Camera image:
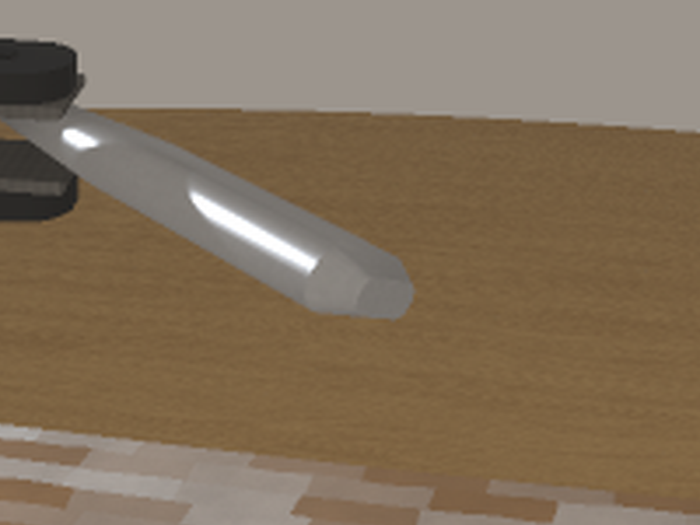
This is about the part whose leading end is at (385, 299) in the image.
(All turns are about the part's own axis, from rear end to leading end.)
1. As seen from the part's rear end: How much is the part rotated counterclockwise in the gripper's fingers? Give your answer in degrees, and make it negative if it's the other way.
24

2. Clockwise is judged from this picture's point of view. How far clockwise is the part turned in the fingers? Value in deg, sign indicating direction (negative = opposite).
24
